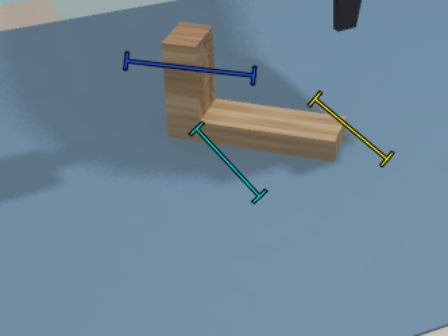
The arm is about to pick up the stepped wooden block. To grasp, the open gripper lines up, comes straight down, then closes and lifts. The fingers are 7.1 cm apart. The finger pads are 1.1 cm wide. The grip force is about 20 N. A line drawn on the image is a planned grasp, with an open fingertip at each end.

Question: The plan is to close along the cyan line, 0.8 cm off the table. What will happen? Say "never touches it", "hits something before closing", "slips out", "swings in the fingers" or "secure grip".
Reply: hits something before closing
